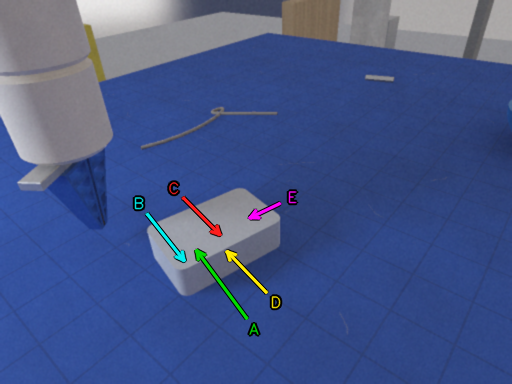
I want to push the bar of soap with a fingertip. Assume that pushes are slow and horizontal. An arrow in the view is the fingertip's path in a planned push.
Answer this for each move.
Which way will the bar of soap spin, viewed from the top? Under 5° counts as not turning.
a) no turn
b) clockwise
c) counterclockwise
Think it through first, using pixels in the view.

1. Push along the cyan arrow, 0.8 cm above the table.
Center of mass: (216, 236)
Path: (147, 214) to (184, 260)
Looking along the push, its line passes 3.0 cm right of the center of mass.
Pushing on the right turns it counterclockwise.
Answer: c
